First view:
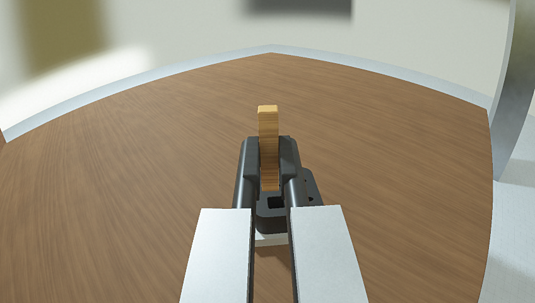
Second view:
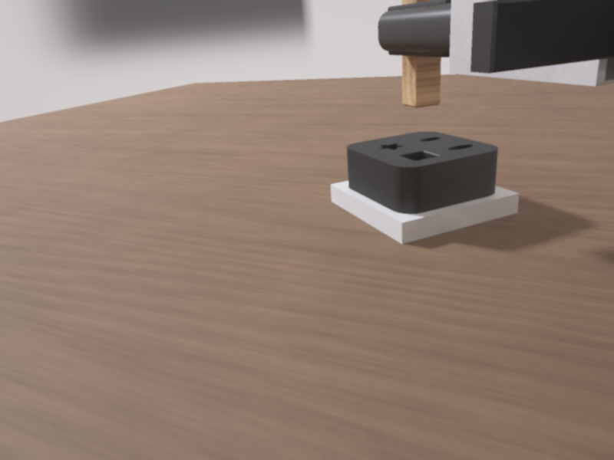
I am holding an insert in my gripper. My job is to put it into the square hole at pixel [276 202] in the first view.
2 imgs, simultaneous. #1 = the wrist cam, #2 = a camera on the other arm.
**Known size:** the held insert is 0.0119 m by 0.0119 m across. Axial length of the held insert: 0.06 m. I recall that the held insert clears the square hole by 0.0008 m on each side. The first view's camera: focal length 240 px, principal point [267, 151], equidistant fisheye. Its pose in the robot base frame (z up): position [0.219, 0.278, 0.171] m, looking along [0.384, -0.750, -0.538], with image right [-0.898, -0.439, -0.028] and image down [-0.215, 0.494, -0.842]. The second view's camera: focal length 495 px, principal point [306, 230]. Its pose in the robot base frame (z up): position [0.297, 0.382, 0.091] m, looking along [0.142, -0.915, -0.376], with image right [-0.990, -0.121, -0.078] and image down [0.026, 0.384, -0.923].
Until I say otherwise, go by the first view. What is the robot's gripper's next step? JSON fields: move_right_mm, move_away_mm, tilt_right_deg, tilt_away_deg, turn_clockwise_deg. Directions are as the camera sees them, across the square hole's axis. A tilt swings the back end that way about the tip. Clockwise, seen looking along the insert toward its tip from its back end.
{"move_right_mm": 4.3, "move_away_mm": 8.5, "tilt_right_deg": 0, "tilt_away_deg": 0, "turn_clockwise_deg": -4}
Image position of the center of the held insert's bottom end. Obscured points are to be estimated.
[270, 186]
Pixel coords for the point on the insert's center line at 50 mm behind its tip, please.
[268, 123]
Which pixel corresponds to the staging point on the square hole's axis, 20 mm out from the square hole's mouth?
[275, 183]
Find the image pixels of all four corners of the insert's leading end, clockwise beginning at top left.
[263, 182], [277, 181], [277, 191], [263, 191]
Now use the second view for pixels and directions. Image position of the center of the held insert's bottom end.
[421, 105]
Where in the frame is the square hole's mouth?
[419, 155]
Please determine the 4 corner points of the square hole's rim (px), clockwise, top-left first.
[398, 155], [422, 150], [440, 155], [415, 160]
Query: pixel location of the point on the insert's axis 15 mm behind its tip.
[421, 68]
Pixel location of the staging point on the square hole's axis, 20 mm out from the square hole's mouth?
[419, 112]
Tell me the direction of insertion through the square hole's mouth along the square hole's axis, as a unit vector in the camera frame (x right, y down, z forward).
[0.08, 0.92, 0.38]
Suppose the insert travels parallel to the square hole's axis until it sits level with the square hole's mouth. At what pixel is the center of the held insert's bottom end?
[420, 160]
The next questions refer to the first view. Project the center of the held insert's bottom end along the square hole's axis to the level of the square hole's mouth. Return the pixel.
[270, 209]
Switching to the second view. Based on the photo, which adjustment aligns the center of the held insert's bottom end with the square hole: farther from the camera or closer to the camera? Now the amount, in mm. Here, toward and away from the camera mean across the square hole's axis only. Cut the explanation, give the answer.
Farther, 9.5 mm
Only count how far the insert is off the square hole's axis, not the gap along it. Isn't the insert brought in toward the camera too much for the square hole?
Yes
